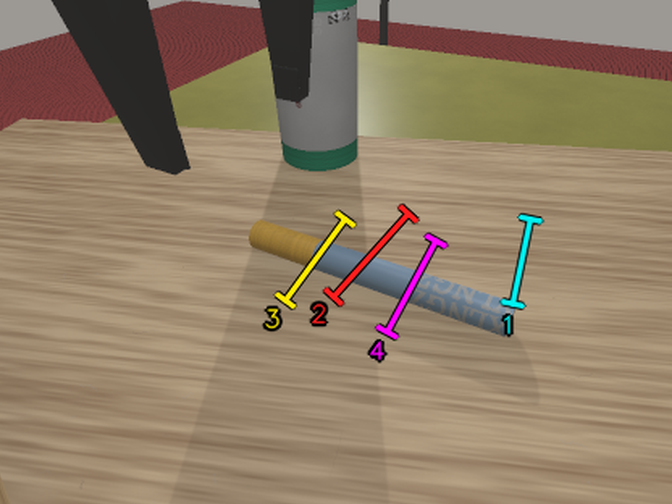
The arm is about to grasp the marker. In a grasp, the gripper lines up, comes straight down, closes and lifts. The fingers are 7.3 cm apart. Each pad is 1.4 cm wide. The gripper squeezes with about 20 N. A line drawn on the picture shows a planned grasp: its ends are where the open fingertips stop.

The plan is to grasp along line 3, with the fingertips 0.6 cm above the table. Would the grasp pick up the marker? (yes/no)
yes
